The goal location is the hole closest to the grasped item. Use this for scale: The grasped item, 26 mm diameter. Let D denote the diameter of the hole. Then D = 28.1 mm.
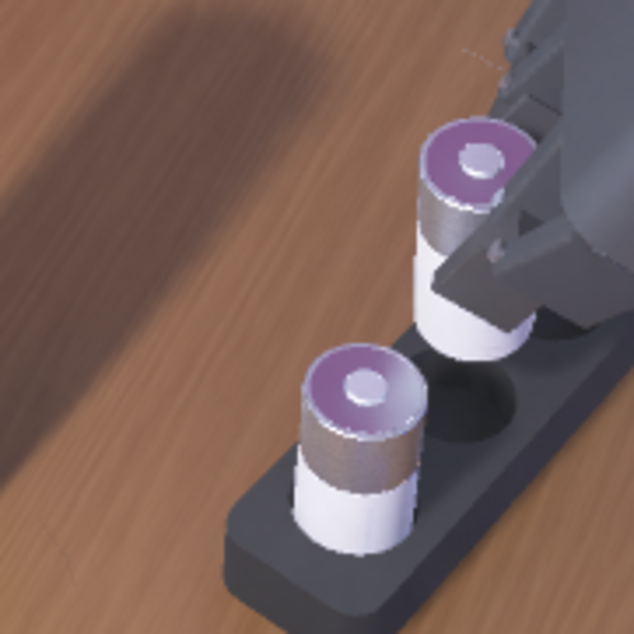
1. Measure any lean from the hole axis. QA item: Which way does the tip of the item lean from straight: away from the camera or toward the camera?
The tip leans 4° away from the camera.
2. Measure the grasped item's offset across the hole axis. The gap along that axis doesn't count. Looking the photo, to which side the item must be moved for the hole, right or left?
Left
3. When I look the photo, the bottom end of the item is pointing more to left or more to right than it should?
right
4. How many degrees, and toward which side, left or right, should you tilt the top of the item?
3 degrees, right
